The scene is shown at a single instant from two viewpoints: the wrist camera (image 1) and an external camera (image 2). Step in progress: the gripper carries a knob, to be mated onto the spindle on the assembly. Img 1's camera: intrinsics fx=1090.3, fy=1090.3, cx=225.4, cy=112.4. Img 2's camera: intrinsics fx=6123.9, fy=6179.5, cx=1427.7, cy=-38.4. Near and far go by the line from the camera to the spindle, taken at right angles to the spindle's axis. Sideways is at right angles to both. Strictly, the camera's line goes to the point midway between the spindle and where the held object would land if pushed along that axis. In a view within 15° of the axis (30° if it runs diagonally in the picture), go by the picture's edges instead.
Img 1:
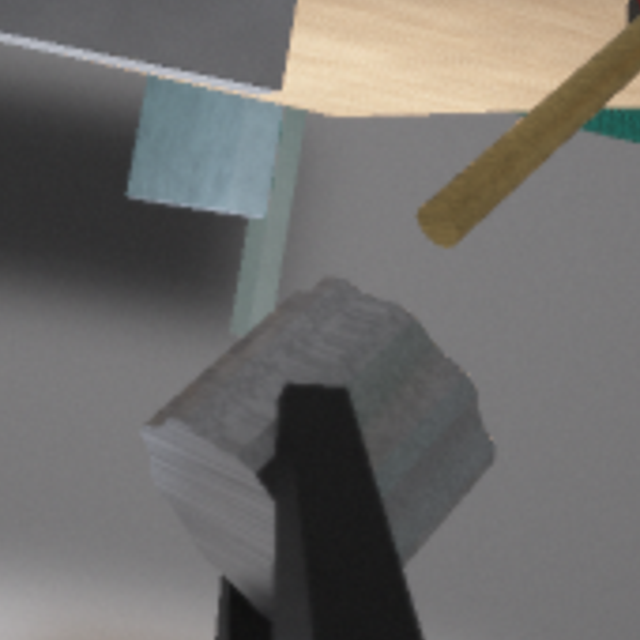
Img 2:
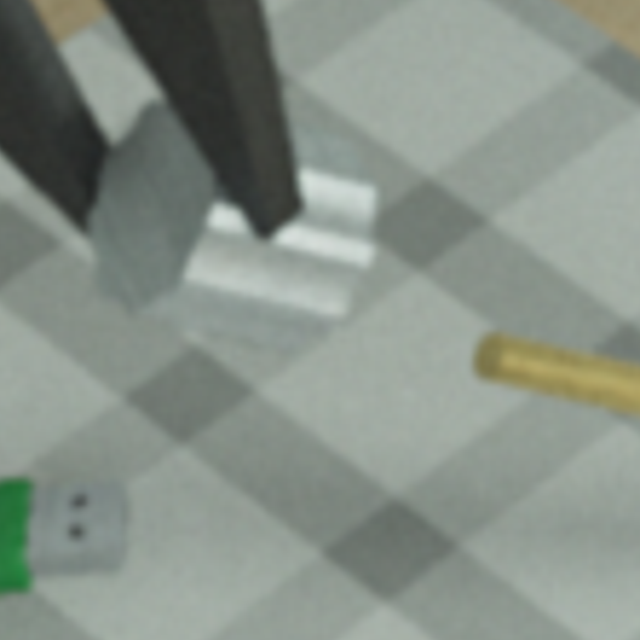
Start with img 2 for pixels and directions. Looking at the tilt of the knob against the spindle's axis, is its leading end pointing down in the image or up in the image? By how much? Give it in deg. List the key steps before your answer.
Leading end at x=312, y=244
20 mm back along its center line: x=157, y=205
If it were straight, that would be at x=156, y=207
The difference has a component of 2.0 px up in the image
At about 9.48 px/mm, that's 2.0 / 9.48 = 0.2 mm
Its back end leans asin(0.2 / 20) = 1° that way, so its leading end points down in the image
So: 1 degree down
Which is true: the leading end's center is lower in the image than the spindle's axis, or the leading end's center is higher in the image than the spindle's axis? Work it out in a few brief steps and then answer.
Leading end at x=312, y=244, spindle at x=488, y=355
Gap along the axis ≈ 21.3 mm
Pushed straight on, it lands at x=471, y=282
Its miss has a component of 67.7 px up in the image
Scale that way ≈ 9.14 px/mm
Offset = 67.7 / 9.14 = 7.4 mm
So: higher
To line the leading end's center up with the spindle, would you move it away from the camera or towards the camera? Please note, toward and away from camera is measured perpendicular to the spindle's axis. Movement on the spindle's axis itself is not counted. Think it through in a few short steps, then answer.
Img 2: leading end at x=312, y=244, spindle at x=488, y=355
Img 1: leading end at x=387, y=380, spindle at x=437, y=226
Let g be the gap along the axis, d the offset away from img 2's camera, and s the offset downward in img 2
s ≈ -7.4 mm
In img 2 it looks 21.3 mm out along the axis: 0.82 g + 0.57 d = 21.3
In img 1 it looks 13.4 mm out along the axis: 0.81 g - 0.59 d - 0.01 s = 13.4
Solving: g = 21.3 mm, d = 6.7 mm
So: towards
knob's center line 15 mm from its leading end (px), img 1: x=282, y=487
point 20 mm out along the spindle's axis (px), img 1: x=319, y=333
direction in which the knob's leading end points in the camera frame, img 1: [0.69, -0.50, 0.52]
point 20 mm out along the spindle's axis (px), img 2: x=338, y=321
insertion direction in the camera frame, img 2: [0.71, 0.23, 0.67]
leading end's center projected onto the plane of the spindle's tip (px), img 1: x=514, y=255
